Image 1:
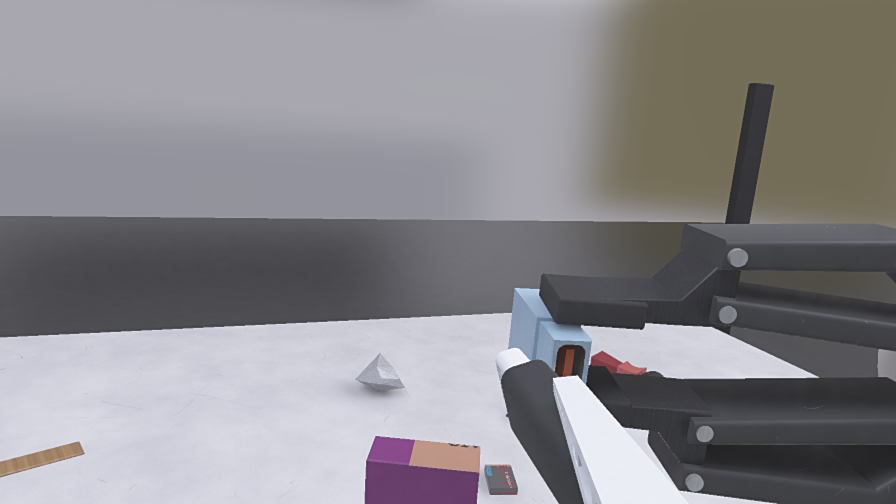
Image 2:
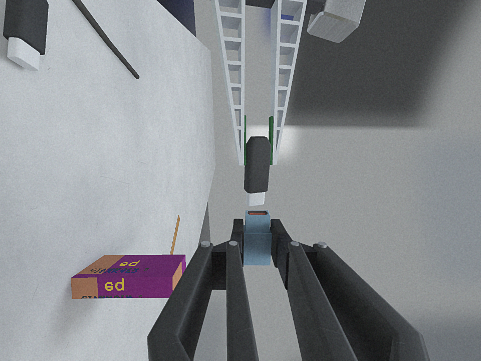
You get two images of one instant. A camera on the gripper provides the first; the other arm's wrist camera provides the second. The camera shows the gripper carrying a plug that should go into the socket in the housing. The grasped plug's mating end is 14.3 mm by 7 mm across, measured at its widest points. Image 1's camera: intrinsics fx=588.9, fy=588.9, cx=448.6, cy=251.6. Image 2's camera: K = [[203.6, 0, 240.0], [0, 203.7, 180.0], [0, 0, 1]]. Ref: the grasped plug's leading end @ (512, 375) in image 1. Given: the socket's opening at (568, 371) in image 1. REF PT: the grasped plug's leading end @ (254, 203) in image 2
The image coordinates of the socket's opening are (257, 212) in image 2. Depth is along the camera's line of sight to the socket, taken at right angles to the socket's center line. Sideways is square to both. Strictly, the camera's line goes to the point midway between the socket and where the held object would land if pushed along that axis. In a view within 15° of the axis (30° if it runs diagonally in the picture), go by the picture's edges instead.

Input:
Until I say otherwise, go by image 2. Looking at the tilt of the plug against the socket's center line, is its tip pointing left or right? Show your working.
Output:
Tip at (254, 203)
50 mm back along its center line: (258, 141)
If it were straight, that would be at (256, 140)
The difference has a component of 1.9 px right
At about 1.38 px/mm, that's 1.9 / 1.38 = 1.4 mm
Its rear end leans asin(1.4 / 50) = 2° that way, so its tip points left
So: Left
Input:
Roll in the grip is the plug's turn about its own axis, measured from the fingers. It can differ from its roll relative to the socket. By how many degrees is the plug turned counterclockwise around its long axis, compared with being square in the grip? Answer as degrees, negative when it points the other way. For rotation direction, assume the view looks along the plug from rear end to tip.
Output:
7
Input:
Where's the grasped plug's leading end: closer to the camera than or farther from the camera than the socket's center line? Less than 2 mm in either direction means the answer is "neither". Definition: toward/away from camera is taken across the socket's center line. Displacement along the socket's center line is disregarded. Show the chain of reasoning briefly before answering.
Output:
Image 2: tip at (254, 203), socket at (257, 212)
Image 1: tip at (512, 375), socket at (568, 371)
Let g be the gap along the axis, d the offset away from image 2's camera, and s the offset to the right in image 2
s ≈ -2.2 mm
In image 2 it looks 7.2 mm out along the axis: 0.92 g + 0.39 d = 7.2
In image 1 it looks -7.0 mm out along the axis: 0.49 g - 0.62 d - 0.61 s = -7.0
Solving: g = 1.6 mm, d = 14.7 mm
So: Farther
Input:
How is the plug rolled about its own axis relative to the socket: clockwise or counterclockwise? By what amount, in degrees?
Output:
Counterclockwise, 17°
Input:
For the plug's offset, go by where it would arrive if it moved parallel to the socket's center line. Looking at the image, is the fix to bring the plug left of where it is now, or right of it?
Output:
The fix is to bring it right.
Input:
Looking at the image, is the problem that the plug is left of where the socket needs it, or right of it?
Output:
It's left of it.
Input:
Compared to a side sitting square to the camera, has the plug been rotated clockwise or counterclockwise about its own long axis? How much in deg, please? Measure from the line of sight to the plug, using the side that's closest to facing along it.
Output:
Counterclockwise, 23°
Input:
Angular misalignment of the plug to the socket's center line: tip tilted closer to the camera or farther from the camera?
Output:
Farther
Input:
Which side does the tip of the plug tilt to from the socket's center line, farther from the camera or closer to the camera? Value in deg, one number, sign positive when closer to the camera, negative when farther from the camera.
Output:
-6
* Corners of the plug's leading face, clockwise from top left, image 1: (493, 353), (520, 345), (530, 396), (504, 405)
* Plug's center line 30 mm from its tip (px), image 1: (560, 437)
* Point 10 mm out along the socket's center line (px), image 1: (581, 389)
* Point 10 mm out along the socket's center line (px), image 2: (257, 199)
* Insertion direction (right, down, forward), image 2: [-0.01, 0.97, 0.24]
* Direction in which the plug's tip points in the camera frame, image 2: [-0.03, 0.94, 0.35]
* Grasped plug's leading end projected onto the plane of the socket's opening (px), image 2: (254, 205)
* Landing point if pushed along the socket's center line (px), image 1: (511, 372)
